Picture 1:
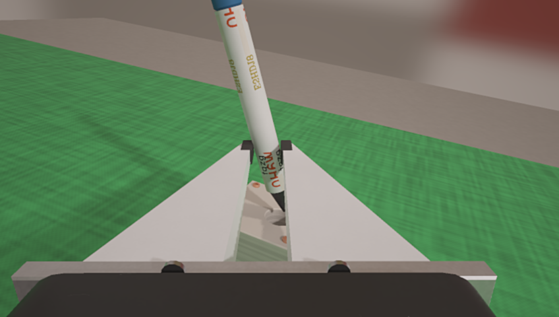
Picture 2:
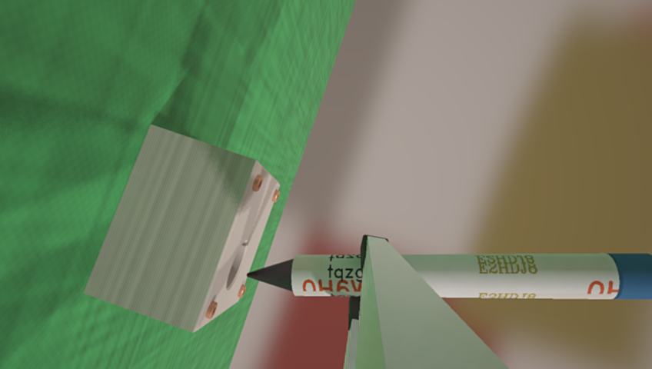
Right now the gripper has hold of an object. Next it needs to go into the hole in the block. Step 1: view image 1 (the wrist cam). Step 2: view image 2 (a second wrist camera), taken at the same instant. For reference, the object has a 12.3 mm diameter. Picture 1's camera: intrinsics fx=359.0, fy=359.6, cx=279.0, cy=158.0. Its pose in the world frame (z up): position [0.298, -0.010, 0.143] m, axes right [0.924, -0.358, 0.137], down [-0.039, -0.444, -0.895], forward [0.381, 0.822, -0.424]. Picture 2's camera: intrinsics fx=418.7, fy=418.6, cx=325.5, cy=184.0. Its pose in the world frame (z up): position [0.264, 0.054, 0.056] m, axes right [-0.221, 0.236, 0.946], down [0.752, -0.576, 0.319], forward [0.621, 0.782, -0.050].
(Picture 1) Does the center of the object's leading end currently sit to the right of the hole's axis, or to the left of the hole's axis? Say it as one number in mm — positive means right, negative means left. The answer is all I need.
2.1
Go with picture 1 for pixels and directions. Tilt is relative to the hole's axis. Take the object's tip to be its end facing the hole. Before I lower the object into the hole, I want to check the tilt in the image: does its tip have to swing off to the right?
No
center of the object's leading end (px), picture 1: (284, 211)
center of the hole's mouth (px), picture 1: (279, 216)
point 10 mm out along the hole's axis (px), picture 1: (281, 201)
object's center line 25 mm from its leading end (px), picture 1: (273, 171)
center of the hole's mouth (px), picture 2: (237, 264)
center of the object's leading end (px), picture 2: (247, 274)
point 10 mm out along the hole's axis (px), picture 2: (267, 275)
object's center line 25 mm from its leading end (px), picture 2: (325, 275)
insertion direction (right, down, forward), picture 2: [-0.95, -0.32, 0.05]
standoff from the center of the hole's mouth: 3.9 mm
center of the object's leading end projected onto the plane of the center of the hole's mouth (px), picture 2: (235, 270)
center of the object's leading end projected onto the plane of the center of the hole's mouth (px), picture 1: (283, 217)
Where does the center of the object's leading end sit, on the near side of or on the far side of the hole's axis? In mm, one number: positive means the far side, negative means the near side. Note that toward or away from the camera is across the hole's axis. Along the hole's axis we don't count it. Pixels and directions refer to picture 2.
1.0
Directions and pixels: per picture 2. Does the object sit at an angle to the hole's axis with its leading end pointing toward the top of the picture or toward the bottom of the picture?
down
